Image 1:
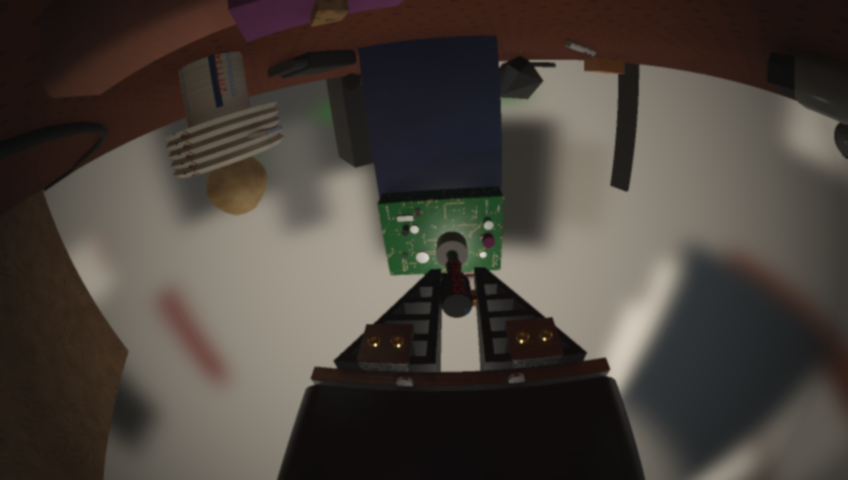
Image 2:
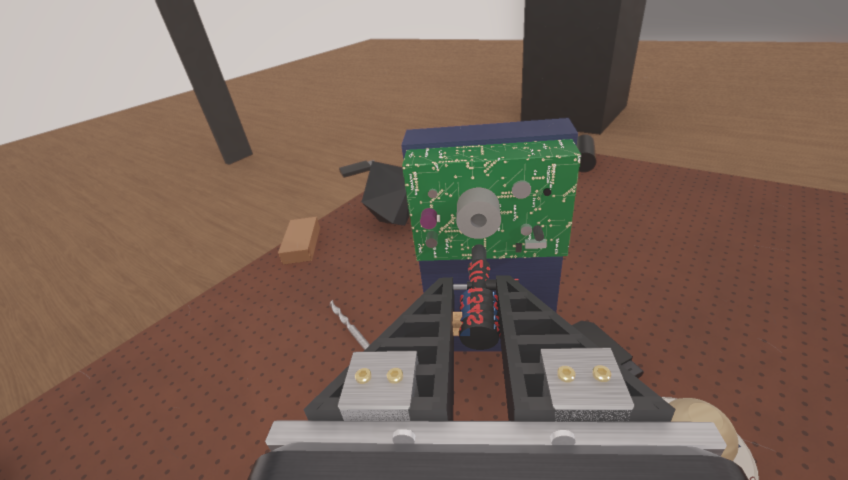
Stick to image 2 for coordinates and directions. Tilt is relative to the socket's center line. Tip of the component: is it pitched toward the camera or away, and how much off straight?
Toward, 4°

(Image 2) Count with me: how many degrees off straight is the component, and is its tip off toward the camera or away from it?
4 degrees, toward the camera.

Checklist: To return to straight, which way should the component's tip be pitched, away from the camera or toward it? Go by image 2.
The tip should be pitched 4° away from the camera.

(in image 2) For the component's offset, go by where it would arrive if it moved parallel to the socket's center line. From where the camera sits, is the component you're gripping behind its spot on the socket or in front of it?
Behind

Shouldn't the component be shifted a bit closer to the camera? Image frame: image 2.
Yes
